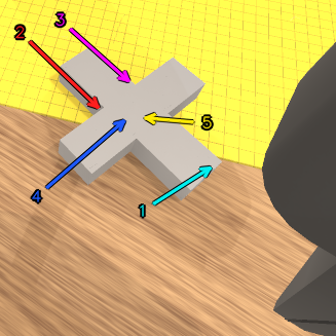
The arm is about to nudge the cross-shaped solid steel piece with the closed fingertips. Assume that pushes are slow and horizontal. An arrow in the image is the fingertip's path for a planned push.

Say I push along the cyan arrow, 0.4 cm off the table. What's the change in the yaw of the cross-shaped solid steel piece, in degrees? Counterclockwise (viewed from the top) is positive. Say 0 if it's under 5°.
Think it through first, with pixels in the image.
The push goes from (154, 203) to (209, 168).
In the image, it goes mostly right.
The center of mass is at (132, 117). Projected to the push's height, it's at (131, 121).
The push's line passes below the center of mass.
Pushing right, below the center of mass, turns it counterclockwise.
Answer: 25
